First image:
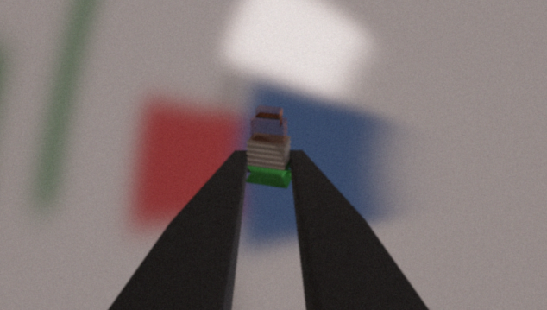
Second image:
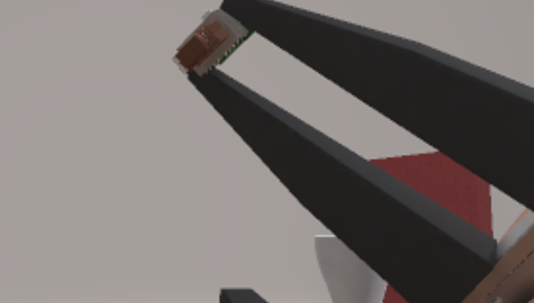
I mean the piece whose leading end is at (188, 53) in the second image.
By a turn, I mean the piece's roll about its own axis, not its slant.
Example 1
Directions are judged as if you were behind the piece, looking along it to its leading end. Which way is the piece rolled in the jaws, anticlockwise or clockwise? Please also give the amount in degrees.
16° anticlockwise
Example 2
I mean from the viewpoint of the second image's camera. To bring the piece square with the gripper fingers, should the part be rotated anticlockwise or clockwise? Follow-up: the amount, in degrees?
16° anticlockwise
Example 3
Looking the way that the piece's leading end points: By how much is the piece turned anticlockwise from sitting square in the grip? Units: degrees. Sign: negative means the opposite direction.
16
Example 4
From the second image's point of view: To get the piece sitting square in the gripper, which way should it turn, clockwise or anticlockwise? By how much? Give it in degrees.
16° anticlockwise
